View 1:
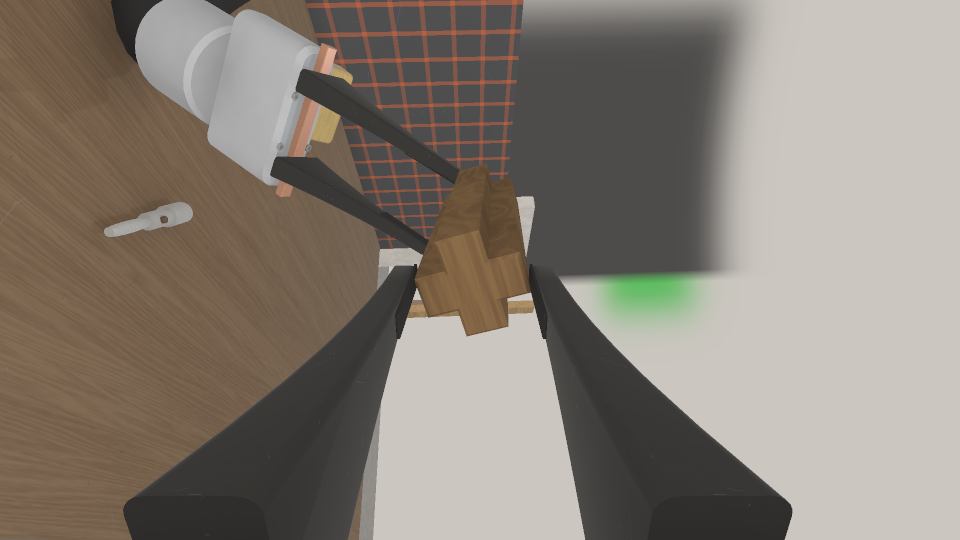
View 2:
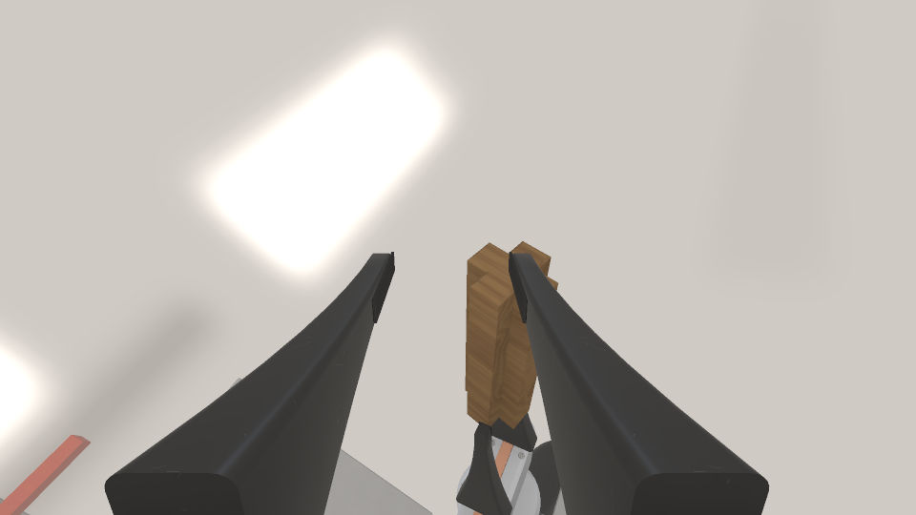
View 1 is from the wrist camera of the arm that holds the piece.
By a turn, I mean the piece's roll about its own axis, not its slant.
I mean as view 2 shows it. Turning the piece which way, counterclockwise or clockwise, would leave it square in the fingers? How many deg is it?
Counterclockwise, 16°
